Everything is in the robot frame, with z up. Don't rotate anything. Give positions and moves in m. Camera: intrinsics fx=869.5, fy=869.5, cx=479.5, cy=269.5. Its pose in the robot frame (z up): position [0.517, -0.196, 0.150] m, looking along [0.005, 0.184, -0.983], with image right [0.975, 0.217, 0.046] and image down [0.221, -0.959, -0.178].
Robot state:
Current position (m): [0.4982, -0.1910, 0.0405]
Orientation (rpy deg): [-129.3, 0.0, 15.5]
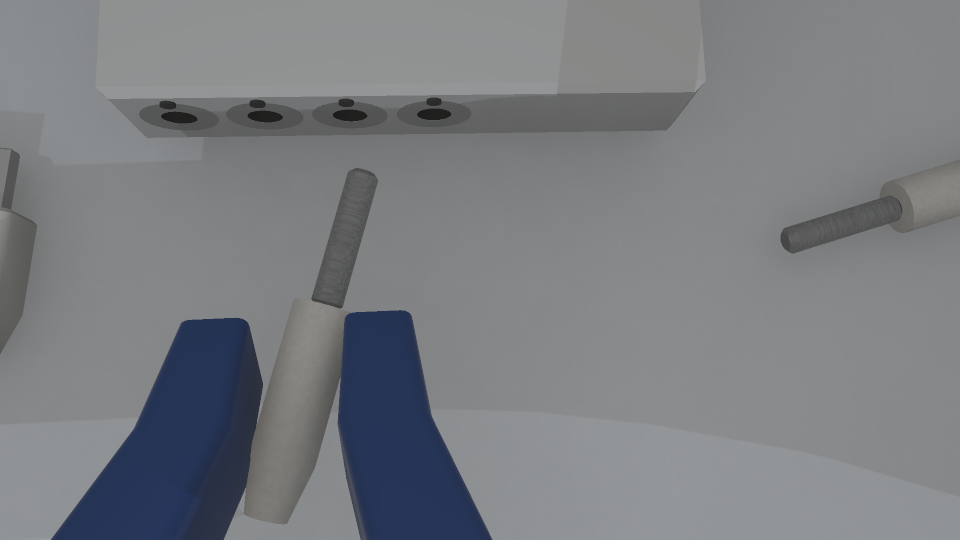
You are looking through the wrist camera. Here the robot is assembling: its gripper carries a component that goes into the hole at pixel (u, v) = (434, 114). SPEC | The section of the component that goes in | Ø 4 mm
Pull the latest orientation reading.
[-129.3, 0.0, 15.5]
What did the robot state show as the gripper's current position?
[0.4982, -0.1910, 0.0405]
